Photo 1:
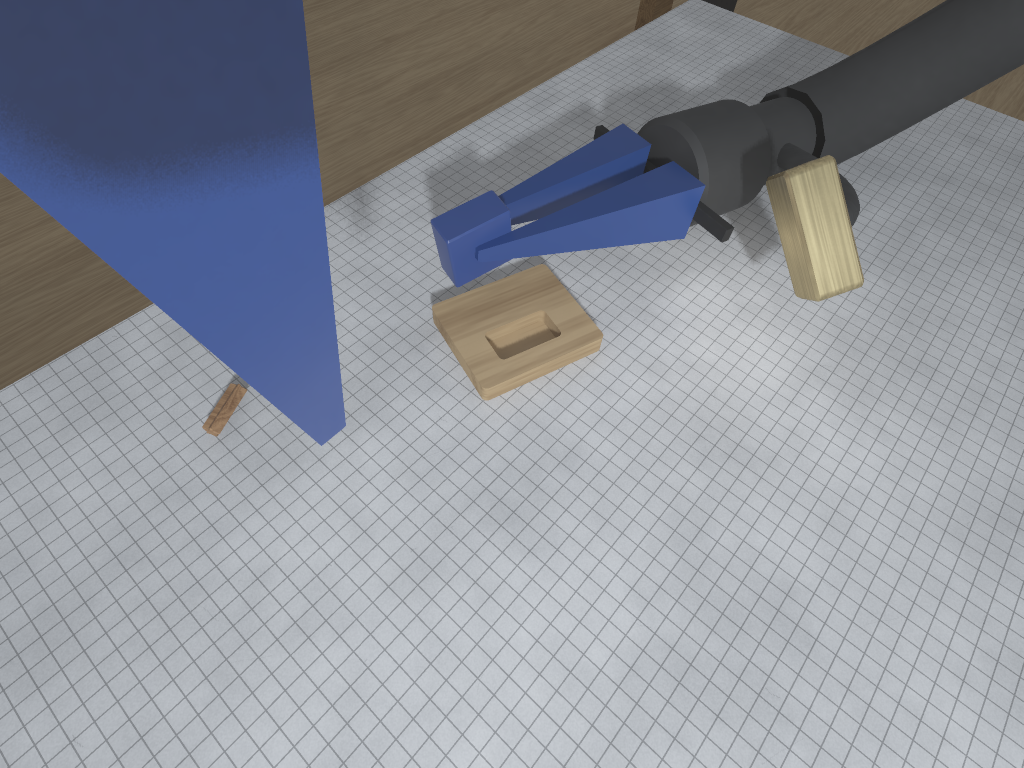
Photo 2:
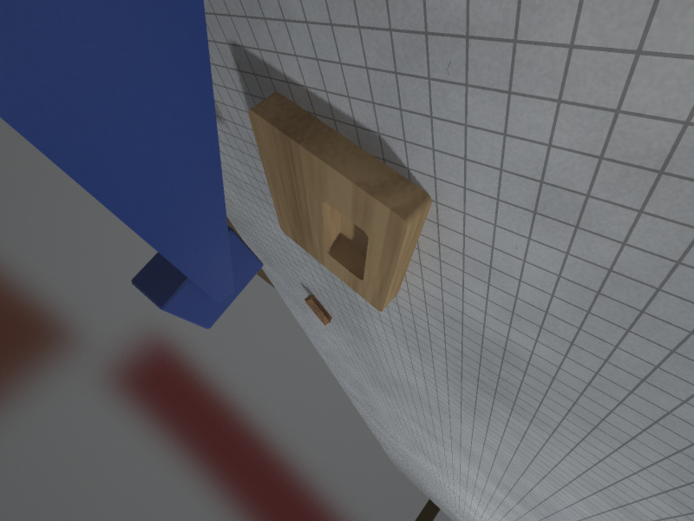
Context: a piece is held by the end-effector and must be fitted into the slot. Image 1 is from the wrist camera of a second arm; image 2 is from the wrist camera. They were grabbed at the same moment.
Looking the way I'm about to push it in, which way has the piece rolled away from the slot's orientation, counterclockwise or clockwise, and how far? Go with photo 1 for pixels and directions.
Counterclockwise, 2°.

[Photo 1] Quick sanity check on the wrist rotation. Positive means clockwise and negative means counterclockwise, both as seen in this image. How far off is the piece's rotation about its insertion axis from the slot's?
-2°

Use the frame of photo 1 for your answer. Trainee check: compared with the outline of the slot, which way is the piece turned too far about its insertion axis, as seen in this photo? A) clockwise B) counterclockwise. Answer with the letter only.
B

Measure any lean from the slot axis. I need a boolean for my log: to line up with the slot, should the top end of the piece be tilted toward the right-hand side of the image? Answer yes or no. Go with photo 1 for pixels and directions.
yes

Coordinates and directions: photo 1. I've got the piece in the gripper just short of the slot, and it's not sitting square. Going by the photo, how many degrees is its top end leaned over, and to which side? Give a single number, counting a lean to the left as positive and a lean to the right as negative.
5°

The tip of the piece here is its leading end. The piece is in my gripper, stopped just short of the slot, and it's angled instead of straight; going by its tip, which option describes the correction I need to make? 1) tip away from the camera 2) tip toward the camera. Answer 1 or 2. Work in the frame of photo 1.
2

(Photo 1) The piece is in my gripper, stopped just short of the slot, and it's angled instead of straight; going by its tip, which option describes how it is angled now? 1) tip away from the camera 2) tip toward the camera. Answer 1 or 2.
1

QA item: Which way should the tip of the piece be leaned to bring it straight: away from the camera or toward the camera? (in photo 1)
The tip should be leaned 8° toward the camera.

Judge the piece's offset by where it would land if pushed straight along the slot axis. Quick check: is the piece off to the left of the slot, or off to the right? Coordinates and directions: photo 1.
It's off to the left.

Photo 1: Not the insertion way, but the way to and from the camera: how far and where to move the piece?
28.1 mm closer to the camera
